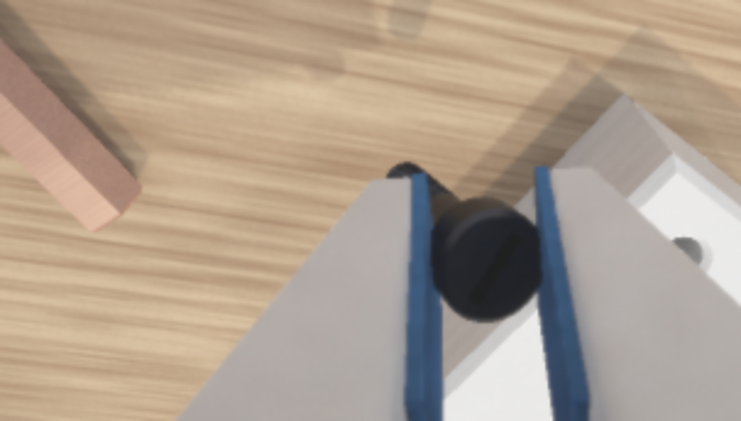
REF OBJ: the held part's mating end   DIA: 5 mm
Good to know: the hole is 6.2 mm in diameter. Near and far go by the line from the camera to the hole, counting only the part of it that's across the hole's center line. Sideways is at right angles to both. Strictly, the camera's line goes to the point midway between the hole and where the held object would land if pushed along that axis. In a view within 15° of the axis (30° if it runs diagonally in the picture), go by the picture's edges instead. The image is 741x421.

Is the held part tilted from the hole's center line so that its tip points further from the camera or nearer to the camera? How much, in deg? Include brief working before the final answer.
If it were straight, the held part would be seen about 32° from end-on
It's seen about 22° from end-on
Its rear end leans 32 - 22 = 10° nearer to the camera, so its tip points further from the camera
=> Further, 10°
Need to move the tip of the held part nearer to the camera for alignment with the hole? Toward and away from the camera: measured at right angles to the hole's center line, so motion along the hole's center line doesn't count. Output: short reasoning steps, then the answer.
Tip at [405, 182], hole at [682, 261]
Gap along the axis ≈ 0.9 mm
Pushed straight in, it lands at [404, 178]
Its miss has a component of 182.6 px nearer to the camera
Scale that way ≈ 6.93 px/mm
Offset = 182.6 / 6.93 = 26.3 mm
=> No
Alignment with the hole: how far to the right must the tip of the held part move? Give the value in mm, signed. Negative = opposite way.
26.3
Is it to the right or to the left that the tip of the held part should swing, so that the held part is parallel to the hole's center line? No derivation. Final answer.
Right
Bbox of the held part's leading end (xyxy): [384, 161, 425, 203]
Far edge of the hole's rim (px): [688, 280]
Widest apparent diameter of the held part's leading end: 43 px
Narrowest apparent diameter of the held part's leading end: 40 px
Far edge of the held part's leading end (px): [414, 200]
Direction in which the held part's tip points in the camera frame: [-0.29, -0.08, 0.95]
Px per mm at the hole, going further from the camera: 6.3
